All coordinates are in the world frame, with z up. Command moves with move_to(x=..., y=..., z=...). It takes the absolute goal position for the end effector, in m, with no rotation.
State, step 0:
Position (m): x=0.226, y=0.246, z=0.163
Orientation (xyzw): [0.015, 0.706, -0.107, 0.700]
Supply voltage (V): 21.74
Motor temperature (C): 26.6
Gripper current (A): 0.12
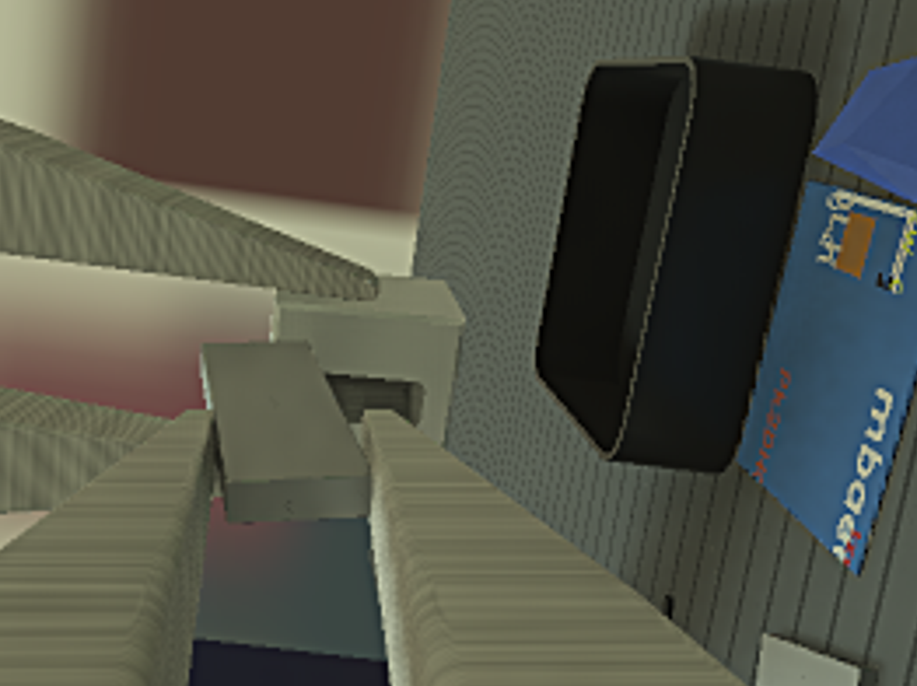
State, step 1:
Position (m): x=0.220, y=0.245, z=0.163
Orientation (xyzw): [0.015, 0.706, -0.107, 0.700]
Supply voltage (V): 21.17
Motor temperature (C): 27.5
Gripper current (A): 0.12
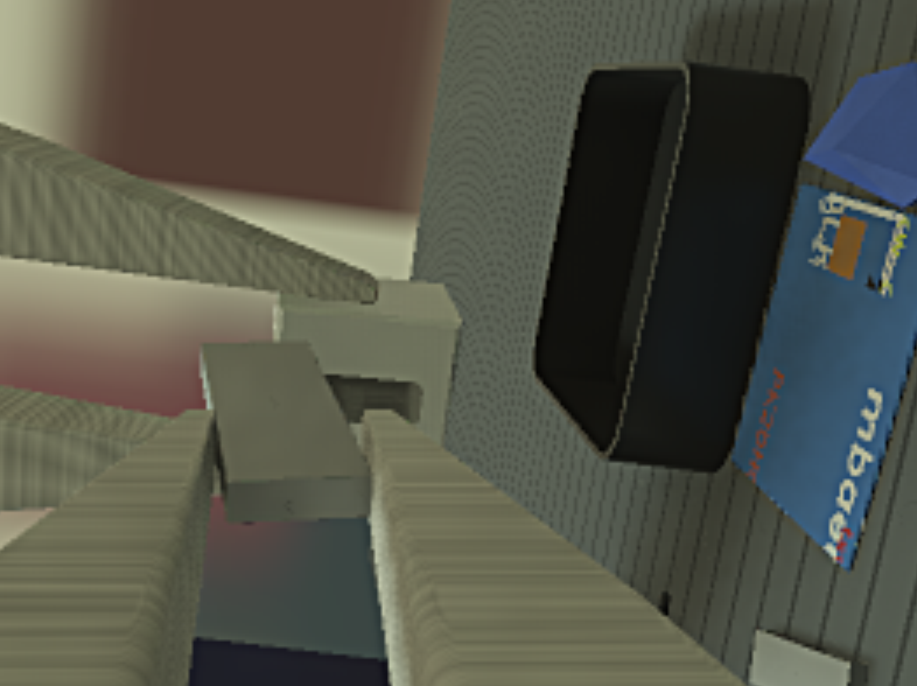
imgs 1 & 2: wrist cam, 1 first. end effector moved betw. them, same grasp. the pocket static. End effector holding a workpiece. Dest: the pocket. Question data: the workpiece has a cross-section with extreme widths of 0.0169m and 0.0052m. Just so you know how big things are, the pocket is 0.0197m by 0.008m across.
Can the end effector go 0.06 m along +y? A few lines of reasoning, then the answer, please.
Now at x=0.220, y=0.245, z=0.163
Move by x=0.000, y=0.060, z=0.000
x: 0.220 + 0.000 = 0.220
y: 0.245 + 0.060 = 0.305
z: 0.163 + 0.000 = 0.163
Final answer: move_to(x=0.220, y=0.305, z=0.163)
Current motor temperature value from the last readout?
27.5 C
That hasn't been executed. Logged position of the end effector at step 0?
x=0.226, y=0.246, z=0.163
